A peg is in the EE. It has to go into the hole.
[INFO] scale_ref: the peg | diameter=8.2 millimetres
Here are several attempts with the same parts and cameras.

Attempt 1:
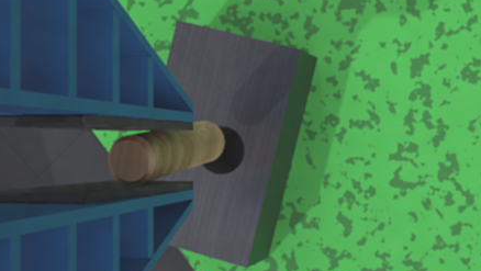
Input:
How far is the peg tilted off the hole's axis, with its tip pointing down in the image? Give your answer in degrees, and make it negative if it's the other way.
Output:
-6
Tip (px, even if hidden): (206, 141)
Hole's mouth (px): (220, 150)

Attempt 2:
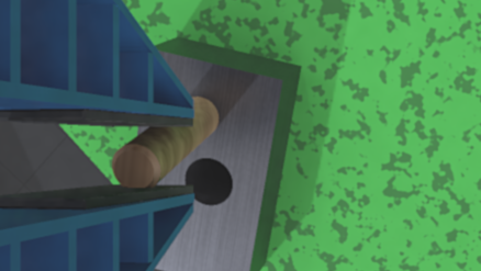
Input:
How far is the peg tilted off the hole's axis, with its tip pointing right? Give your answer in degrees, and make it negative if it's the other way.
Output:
-2
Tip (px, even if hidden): (200, 115)
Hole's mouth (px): (208, 181)

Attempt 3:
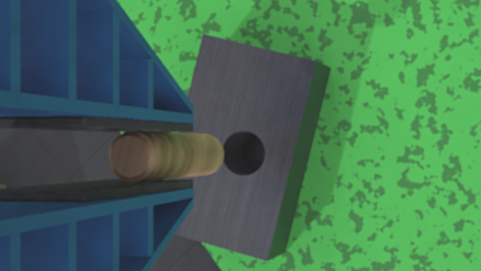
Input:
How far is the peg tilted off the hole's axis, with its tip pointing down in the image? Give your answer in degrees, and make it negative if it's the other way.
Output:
0
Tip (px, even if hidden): (205, 154)
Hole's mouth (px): (243, 153)

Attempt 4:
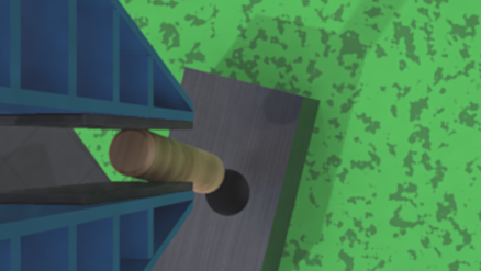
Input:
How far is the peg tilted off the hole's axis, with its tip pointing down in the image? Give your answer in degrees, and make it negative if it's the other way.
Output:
8
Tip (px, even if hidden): (206, 173)
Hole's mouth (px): (227, 192)

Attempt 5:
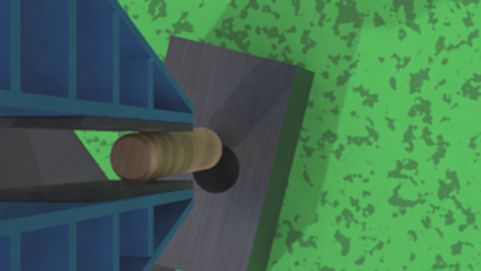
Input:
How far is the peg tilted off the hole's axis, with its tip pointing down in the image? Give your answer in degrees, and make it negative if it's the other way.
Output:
-3
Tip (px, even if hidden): (203, 148)
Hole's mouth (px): (215, 168)

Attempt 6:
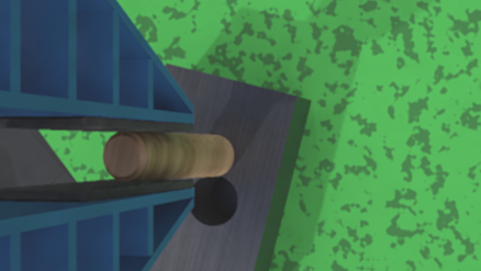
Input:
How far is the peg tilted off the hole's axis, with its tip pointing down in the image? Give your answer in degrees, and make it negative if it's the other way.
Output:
2
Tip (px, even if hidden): (217, 155)
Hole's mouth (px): (213, 200)

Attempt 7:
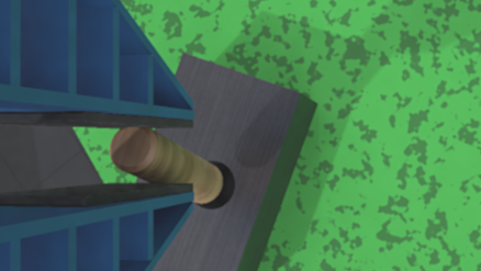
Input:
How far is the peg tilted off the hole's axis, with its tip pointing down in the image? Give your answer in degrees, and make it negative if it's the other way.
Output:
8
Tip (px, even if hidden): (204, 183)
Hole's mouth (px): (211, 184)

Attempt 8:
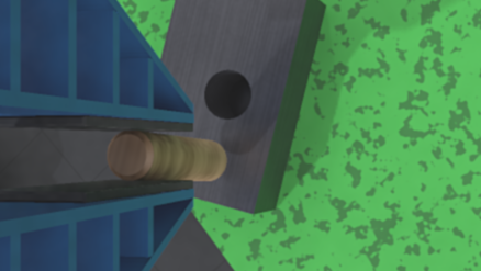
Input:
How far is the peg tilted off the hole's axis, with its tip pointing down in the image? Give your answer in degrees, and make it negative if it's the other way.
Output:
2
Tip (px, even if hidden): (208, 160)
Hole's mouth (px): (227, 94)
